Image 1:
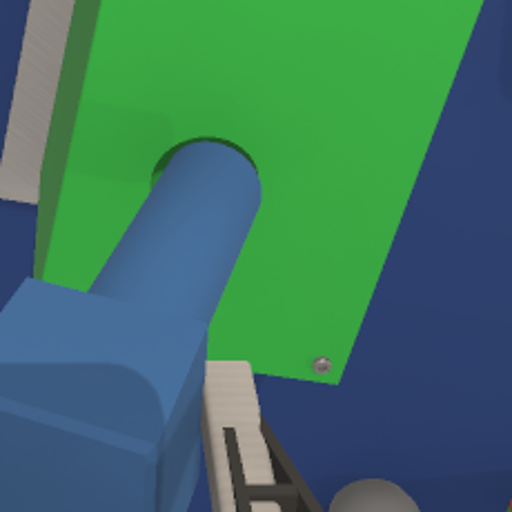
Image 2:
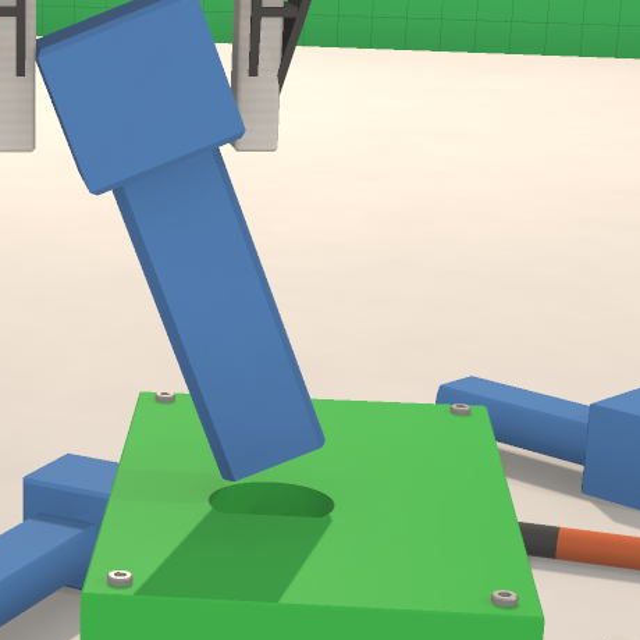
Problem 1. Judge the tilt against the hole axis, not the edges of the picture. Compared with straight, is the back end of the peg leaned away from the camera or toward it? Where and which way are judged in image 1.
Toward the camera
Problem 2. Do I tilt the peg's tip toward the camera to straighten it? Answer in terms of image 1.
Yes.
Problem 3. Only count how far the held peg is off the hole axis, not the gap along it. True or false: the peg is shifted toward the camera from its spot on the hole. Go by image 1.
True
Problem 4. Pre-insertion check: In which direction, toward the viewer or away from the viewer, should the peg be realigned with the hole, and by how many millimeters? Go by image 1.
Away from the viewer, 3.7 mm
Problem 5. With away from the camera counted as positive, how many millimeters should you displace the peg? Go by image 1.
3.7 mm
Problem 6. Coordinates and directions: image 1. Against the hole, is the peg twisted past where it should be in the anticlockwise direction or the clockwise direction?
anticlockwise
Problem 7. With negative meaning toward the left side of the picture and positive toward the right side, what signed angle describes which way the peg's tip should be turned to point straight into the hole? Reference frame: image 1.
-20.4°
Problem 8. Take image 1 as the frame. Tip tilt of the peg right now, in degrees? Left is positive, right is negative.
-20.4°
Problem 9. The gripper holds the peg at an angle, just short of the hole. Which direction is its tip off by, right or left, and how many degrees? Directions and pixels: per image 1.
Right, 20.4 degrees
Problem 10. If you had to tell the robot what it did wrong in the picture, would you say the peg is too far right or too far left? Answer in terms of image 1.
I'd say it's too far right.
